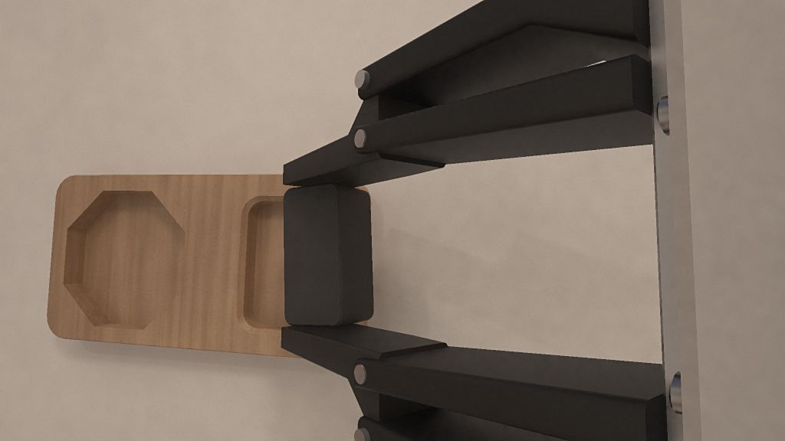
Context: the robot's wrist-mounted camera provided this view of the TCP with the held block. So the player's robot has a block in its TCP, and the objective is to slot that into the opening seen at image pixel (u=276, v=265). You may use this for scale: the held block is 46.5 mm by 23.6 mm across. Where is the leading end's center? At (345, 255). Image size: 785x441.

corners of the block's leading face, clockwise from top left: (319, 197), (369, 191), (373, 318), (321, 317)
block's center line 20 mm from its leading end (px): (311, 254)
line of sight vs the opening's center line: 26 degrees
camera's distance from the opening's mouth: 19.8 cm
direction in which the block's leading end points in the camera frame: [0.46, 0.07, 0.88]
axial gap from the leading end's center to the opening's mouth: 13 mm
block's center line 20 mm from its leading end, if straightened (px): (326, 255)
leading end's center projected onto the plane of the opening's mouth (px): (356, 255)
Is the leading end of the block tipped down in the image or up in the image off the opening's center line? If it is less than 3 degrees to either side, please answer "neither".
neither
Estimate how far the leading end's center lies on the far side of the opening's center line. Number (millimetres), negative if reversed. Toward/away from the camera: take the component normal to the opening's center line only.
-34
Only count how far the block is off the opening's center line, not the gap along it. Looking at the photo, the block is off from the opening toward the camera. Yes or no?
Yes
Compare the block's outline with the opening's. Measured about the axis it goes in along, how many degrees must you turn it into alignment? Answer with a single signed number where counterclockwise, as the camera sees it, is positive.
-5 degrees
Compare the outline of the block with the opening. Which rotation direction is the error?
Counterclockwise
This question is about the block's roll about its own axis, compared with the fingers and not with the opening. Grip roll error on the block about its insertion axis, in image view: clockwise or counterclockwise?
counterclockwise
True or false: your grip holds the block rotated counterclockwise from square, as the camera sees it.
True
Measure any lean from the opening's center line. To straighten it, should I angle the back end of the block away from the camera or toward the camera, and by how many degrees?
Toward the camera, 16 degrees
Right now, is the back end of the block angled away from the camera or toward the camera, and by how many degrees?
Away from the camera, 16 degrees
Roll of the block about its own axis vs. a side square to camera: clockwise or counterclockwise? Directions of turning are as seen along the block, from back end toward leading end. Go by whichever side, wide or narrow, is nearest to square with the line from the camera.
counterclockwise
